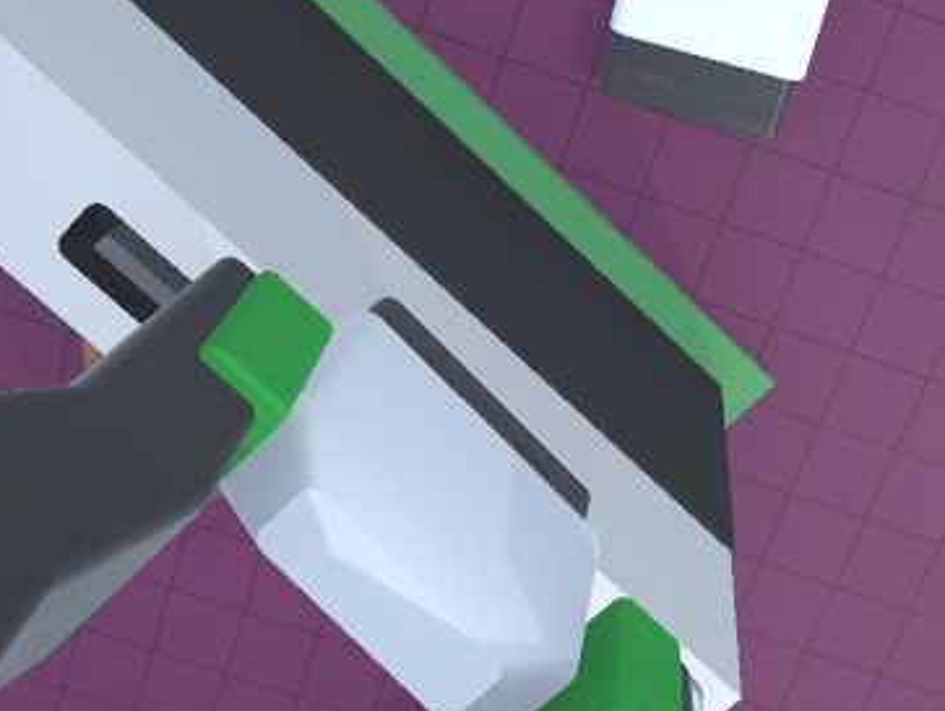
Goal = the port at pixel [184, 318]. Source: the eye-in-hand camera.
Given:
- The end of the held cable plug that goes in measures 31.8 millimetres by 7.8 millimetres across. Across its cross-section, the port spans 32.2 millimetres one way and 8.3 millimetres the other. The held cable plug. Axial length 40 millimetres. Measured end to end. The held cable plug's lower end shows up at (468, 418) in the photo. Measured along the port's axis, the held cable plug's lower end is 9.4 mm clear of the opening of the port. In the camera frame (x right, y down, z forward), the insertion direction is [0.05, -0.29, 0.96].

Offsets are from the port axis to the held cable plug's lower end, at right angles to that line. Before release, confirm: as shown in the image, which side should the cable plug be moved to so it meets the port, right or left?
Left
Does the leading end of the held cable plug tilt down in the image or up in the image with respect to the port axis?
down
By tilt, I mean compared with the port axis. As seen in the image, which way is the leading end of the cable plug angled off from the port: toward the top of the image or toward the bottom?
bottom
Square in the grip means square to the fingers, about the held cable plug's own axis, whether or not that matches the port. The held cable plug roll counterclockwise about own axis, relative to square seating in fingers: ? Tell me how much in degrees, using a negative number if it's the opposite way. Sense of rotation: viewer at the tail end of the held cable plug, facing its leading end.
0.0
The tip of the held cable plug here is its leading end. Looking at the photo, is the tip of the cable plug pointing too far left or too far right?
It's pointing too far right.
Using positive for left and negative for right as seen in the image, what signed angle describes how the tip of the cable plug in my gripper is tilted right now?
-2.0°
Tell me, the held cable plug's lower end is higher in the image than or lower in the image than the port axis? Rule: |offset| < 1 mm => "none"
lower
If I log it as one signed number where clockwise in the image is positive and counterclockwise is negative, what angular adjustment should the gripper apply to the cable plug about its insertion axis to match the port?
-1.6°
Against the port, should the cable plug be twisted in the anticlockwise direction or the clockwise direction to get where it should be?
anticlockwise
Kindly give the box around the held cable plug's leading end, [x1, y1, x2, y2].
[338, 289, 597, 541]
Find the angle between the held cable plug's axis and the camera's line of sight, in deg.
24.0
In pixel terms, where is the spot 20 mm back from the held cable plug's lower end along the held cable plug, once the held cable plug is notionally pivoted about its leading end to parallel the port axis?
(438, 506)
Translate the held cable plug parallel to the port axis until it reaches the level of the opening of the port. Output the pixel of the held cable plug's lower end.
(480, 383)
